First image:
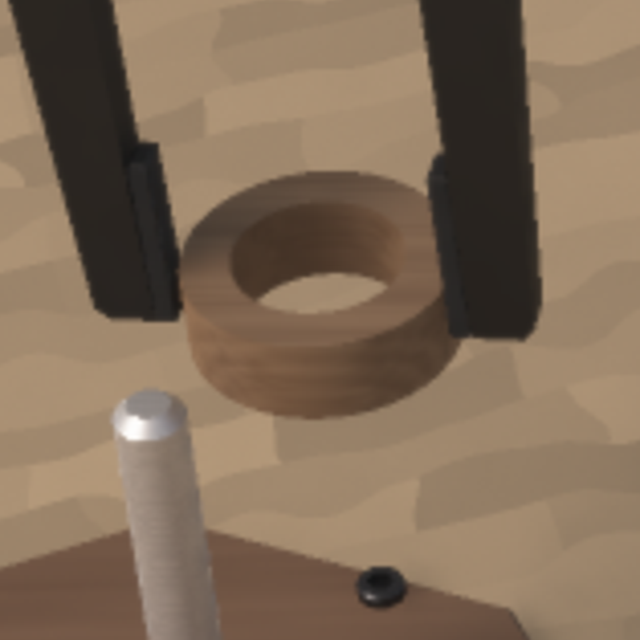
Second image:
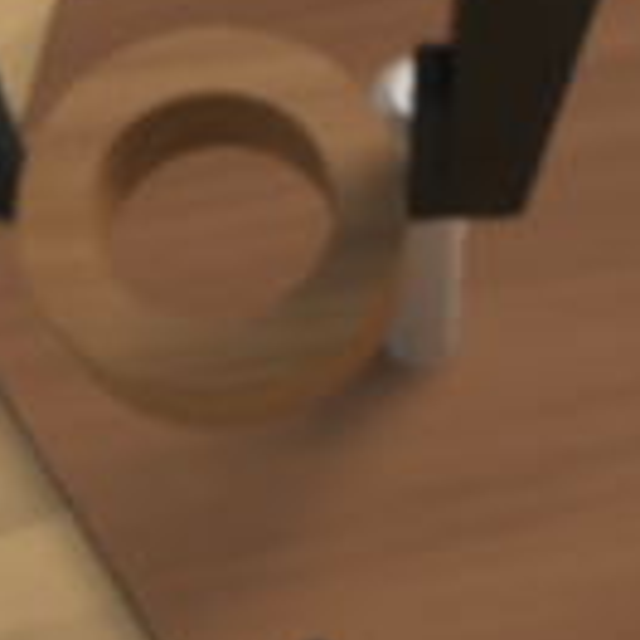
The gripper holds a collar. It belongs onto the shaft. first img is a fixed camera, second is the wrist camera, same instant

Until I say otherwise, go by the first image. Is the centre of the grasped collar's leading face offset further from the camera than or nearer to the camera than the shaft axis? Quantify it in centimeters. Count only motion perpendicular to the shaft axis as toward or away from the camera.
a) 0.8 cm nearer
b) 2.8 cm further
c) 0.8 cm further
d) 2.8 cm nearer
c

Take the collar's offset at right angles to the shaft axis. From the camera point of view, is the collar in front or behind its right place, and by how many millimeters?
Behind, 8 mm

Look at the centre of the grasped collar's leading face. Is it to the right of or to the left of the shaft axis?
right

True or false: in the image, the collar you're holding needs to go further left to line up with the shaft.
True

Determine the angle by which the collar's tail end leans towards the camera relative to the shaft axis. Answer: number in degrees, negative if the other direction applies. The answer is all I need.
0

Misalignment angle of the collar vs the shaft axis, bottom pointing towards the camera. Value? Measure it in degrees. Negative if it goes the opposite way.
0

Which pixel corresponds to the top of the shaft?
[147, 404]

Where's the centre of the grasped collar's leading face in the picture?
[326, 329]

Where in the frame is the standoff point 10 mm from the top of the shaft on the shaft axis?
[136, 332]

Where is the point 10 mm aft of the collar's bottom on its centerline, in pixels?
[317, 257]

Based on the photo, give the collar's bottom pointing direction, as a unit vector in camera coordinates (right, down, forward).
[0.15, 0.84, 0.53]

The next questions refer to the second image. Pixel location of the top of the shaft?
[421, 90]

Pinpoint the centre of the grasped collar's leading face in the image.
[223, 253]

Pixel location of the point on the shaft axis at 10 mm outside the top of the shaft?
[422, 33]

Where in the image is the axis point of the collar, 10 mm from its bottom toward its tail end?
[211, 204]

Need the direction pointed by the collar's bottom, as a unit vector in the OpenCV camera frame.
[0.04, 0.31, 0.95]

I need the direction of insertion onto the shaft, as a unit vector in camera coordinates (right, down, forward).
[0.04, 0.31, 0.95]

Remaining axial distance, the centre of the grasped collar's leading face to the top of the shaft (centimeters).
0.0 cm

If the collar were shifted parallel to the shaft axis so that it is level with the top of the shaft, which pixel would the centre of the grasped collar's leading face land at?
[223, 254]

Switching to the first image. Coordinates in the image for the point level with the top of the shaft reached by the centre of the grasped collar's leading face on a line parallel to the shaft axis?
[327, 330]
